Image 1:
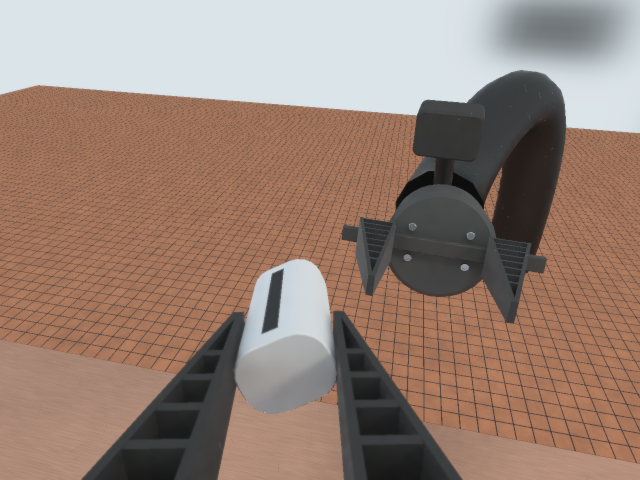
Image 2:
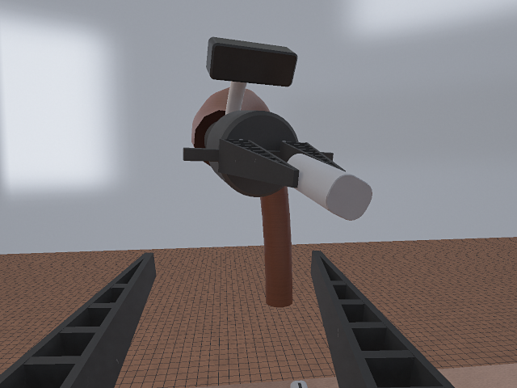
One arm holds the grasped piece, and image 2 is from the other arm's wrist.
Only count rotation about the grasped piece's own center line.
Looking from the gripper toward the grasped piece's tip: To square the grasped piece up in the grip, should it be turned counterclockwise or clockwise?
clockwise
